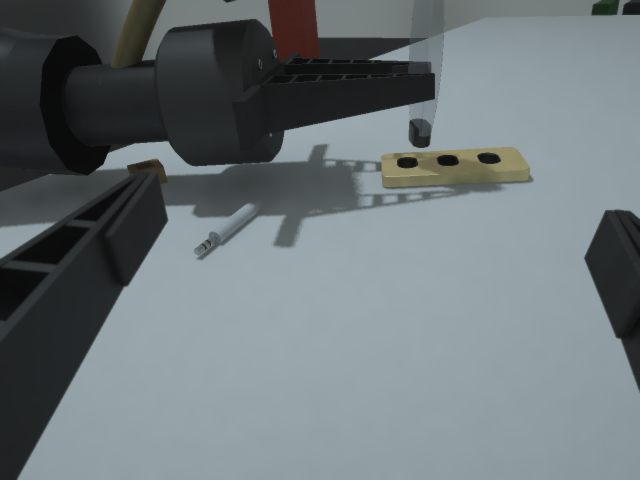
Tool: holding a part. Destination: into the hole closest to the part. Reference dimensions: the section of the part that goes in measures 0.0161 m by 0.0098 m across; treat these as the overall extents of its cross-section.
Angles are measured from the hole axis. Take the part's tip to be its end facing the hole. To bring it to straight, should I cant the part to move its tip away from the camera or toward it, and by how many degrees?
Tip toward the camera, 6°
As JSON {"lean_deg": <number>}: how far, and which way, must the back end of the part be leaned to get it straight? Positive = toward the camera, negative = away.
{"lean_deg": -6}
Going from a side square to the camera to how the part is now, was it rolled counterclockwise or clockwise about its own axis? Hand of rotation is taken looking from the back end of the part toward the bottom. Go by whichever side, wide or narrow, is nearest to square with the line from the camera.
Counterclockwise
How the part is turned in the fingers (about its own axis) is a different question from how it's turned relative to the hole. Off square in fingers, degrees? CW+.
-17°
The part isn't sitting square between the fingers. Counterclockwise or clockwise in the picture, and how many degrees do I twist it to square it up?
Clockwise, 17°
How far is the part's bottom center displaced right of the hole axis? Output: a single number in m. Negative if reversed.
+0.0065
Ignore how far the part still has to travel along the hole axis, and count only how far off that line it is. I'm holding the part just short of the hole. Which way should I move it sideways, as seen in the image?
Left.
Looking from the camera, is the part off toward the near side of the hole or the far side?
Near side
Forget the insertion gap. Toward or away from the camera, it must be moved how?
Away from the camera
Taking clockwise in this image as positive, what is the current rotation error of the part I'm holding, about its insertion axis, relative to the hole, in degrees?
-15°
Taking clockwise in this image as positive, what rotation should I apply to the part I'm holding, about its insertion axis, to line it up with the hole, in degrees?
+15°
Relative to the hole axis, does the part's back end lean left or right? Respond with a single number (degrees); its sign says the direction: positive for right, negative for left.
+4
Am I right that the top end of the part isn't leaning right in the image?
No
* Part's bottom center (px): [419, 142]
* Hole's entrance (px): [407, 162]
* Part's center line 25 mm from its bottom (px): [422, 97]
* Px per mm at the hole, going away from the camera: 0.6
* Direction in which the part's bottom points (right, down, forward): [0.05, 0.82, 0.57]
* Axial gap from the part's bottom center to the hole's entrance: 0.0133 m
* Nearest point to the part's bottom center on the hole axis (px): [407, 140]
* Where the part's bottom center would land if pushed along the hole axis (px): [419, 164]
